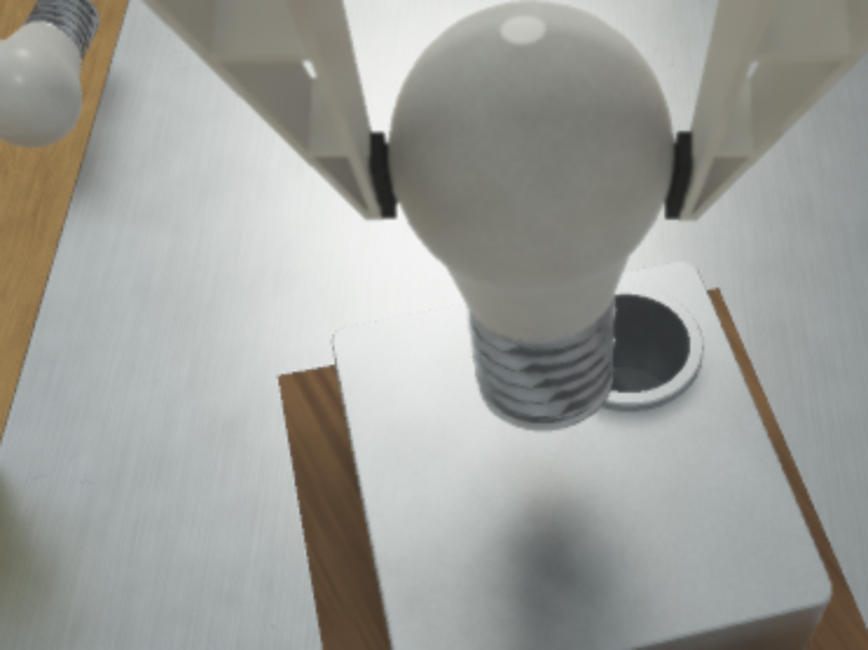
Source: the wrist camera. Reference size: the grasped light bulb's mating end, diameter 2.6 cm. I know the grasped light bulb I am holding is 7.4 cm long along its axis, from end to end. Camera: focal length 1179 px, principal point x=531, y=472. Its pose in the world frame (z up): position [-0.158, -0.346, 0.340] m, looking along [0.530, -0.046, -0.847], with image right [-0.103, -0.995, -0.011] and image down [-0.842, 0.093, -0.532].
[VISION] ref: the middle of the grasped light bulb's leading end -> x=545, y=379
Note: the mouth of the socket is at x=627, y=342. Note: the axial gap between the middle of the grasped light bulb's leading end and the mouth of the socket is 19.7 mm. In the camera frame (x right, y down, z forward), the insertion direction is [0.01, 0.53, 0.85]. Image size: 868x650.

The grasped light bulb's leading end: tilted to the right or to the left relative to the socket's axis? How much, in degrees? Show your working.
Leading end at x=545, y=379
50 mm back along its center line: x=532, y=170
If it were straight, that would be at x=544, y=180
The difference has a component of 13.6 px to the left
At about 6.63 px/mm, that's 13.6 / 6.63 = 2.1 mm
Its rear end leans asin(2.1 / 50) = 2° that way, so its leading end points to the right
=> 2° right
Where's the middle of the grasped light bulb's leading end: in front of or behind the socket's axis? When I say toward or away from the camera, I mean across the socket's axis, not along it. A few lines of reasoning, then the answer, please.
Leading end at x=545, y=379, socket at x=627, y=342
Gap along the axis ≈ 19.7 mm
Pushed straight in, it lands at x=545, y=438
Its miss has a component of 100.3 px toward the viewer
Scale that way ≈ 3.93 px/mm
Offset = 100.3 / 3.93 = 25.5 mm
=> in front
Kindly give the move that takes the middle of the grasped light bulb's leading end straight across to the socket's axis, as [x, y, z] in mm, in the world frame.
[22.5, -19.9, 0.0]
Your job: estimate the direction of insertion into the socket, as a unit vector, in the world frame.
[0.00, 0.00, -1.00]
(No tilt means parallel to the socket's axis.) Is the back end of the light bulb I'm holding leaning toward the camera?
No.
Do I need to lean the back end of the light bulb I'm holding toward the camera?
Yes.
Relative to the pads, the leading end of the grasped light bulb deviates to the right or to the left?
right
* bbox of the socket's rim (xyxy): [564, 294, 690, 392]
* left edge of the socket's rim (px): x=564, y=339
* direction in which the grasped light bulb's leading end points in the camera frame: [0.05, 0.57, 0.82]
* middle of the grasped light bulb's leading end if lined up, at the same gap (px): x=633, y=279
